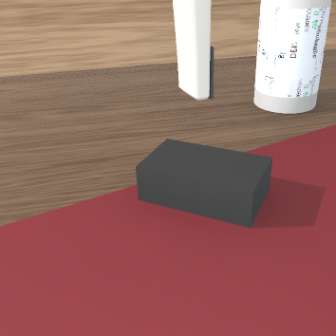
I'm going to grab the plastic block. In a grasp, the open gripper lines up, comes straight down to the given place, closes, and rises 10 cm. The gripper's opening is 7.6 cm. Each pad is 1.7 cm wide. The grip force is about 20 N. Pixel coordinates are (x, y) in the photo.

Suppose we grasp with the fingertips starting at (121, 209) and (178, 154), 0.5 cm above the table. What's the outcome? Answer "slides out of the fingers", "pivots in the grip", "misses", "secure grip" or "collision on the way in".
secure grip
